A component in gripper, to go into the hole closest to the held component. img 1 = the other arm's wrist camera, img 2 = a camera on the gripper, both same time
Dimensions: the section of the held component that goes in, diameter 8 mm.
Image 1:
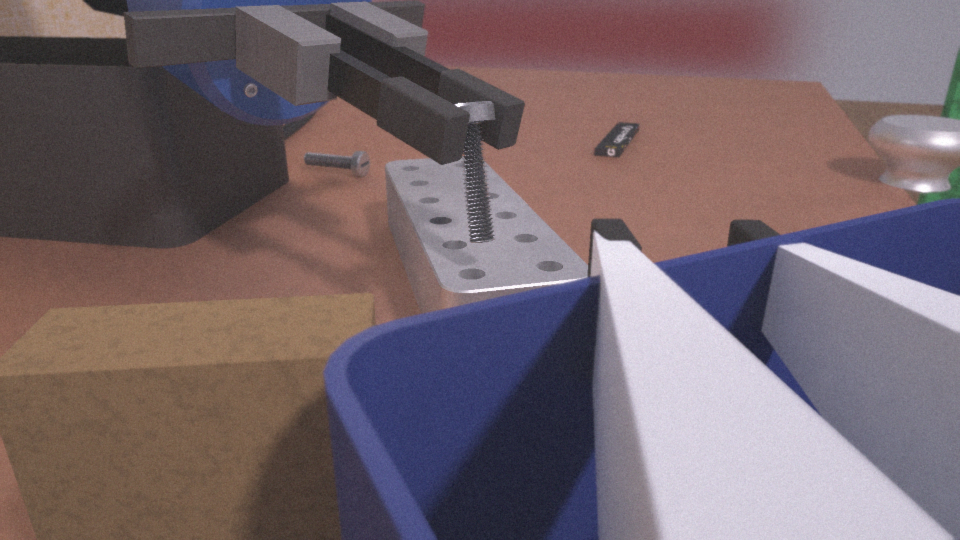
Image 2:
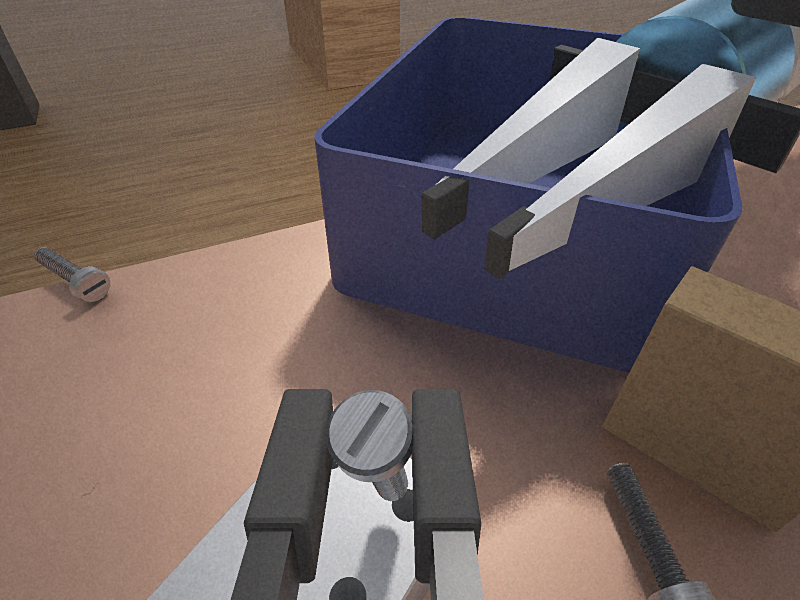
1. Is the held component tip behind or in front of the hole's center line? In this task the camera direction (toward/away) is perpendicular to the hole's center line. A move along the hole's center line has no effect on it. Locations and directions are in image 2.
behind

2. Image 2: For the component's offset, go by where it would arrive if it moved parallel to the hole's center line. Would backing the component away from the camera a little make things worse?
Yes

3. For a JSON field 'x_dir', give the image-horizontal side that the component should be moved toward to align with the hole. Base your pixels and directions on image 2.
right

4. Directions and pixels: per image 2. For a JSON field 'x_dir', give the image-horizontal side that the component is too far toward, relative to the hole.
left

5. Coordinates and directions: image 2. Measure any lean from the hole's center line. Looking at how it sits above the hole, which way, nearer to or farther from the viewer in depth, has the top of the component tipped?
Toward the viewer

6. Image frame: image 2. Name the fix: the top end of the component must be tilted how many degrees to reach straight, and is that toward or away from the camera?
13 degrees away from the camera

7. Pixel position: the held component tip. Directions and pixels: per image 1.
x=482, y=241

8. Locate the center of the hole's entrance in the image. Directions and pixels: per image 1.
x=471, y=274

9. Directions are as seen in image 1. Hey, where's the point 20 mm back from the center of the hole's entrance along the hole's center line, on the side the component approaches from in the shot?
x=471, y=211

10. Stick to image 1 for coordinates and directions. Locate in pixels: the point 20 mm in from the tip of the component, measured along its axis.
x=475, y=174

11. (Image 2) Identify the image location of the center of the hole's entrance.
x=408, y=505

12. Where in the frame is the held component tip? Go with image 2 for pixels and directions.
x=392, y=484

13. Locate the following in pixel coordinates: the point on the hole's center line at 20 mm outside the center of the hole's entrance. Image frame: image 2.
x=409, y=465

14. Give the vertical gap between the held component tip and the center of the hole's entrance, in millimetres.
9.7

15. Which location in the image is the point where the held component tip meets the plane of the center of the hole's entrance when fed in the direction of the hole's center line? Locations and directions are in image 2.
x=392, y=502

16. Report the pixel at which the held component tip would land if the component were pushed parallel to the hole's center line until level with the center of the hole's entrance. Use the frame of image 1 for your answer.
x=482, y=270

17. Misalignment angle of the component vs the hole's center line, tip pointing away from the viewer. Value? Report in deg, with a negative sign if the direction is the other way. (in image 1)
-13
